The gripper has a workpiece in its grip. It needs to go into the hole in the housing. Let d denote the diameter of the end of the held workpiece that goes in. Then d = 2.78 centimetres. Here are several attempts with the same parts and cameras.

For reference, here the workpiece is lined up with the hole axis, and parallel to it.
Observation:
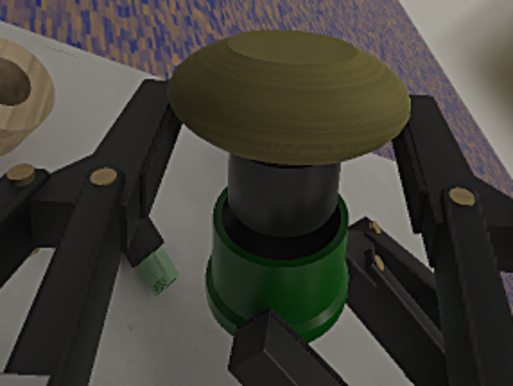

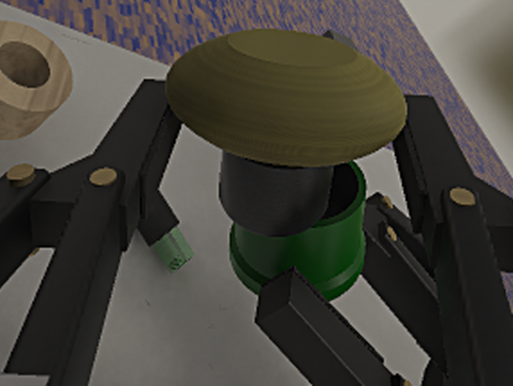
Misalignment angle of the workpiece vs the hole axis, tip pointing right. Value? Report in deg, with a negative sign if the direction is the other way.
-3.1
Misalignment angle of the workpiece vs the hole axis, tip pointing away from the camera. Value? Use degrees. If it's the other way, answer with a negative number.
0.3
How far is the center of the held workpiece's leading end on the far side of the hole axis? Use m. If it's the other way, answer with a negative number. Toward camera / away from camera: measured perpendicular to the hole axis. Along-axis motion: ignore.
-0.0083
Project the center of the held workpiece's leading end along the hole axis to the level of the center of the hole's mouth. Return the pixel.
(273, 199)

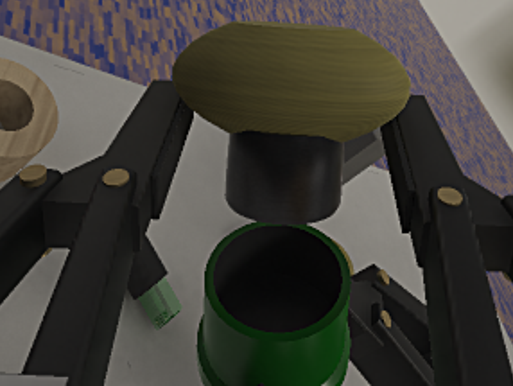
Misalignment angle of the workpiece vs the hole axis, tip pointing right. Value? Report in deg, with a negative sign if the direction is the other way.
-0.2
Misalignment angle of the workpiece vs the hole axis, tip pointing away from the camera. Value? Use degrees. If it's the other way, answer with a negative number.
-19.9
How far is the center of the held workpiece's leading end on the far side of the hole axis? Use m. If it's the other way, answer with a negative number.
0.0061
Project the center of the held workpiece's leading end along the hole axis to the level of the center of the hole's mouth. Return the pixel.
(279, 252)

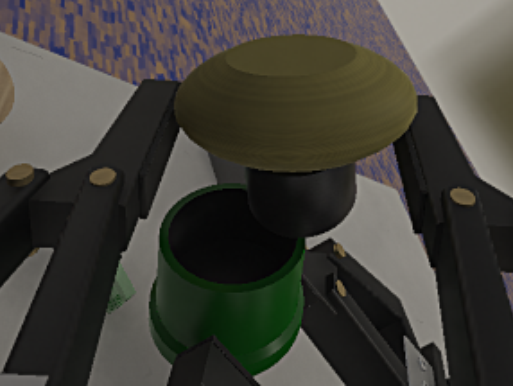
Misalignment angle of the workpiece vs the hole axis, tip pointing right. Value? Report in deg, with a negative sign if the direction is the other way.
9.8
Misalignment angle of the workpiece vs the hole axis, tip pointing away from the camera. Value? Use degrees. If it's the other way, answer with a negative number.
6.9
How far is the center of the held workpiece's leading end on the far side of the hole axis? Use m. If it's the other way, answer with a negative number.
0.0117
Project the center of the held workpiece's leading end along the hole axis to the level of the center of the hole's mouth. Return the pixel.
(301, 204)
